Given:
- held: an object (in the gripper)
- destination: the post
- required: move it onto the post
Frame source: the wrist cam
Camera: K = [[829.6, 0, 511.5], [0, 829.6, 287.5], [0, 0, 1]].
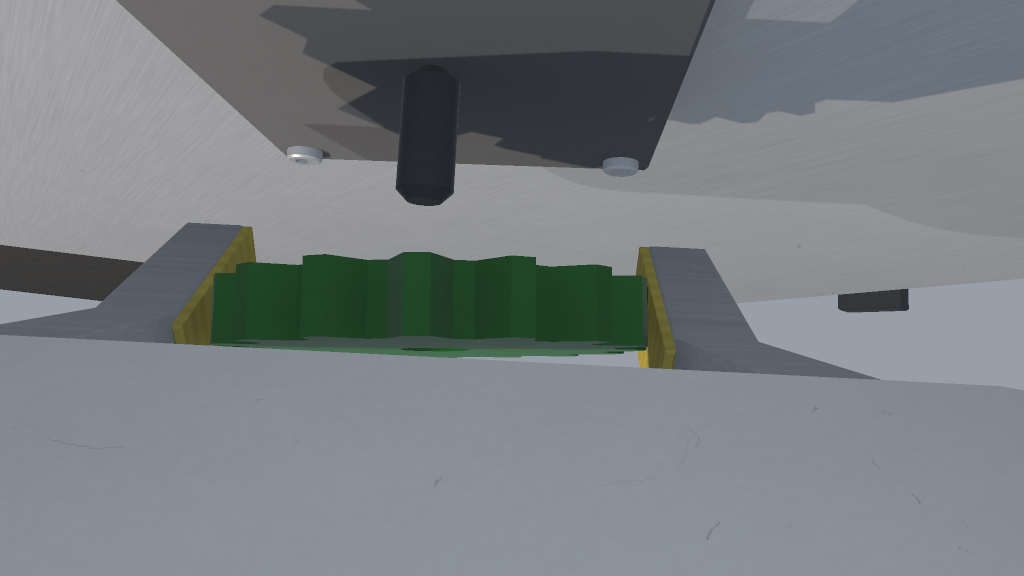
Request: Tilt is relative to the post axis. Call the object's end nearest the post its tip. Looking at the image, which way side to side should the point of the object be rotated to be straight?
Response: Right

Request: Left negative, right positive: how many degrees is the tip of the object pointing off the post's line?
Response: -3°

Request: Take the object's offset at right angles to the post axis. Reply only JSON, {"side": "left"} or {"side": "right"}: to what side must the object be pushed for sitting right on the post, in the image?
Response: {"side": "left"}

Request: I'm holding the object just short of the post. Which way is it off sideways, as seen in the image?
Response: Right.
